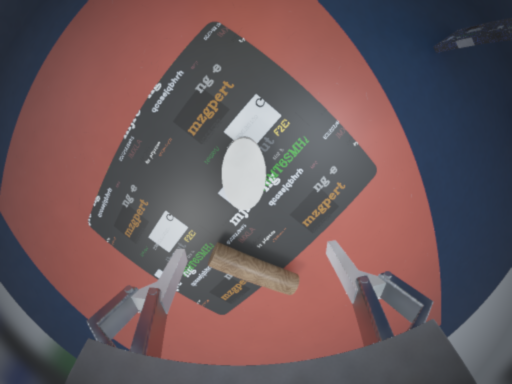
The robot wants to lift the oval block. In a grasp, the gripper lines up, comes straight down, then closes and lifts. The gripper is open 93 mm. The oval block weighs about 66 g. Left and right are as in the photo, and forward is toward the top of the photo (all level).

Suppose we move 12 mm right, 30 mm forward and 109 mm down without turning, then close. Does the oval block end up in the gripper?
Yes

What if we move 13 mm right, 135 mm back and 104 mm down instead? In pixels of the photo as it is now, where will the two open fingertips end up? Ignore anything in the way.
(230, 288) and (296, 284)

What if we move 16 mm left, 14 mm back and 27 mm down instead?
(178, 248) and (293, 244)
